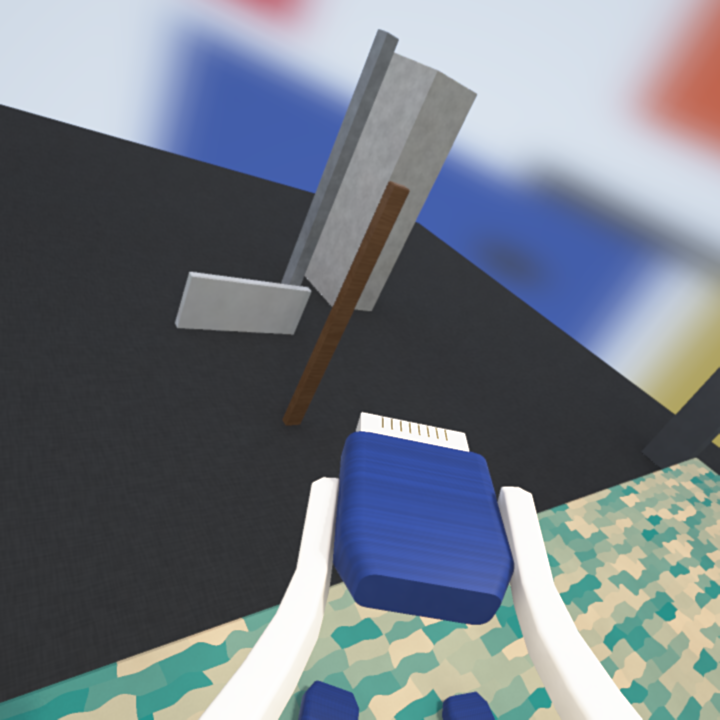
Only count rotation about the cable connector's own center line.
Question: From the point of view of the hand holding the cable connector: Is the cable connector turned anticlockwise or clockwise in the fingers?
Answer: Clockwise

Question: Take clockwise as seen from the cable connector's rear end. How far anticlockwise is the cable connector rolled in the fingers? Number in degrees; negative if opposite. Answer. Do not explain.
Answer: -13

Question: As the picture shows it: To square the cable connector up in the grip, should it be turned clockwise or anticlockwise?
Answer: Anticlockwise

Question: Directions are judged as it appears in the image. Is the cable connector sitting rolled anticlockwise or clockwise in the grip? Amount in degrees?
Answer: Clockwise, 13°

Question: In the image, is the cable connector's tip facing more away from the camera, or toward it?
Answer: Away
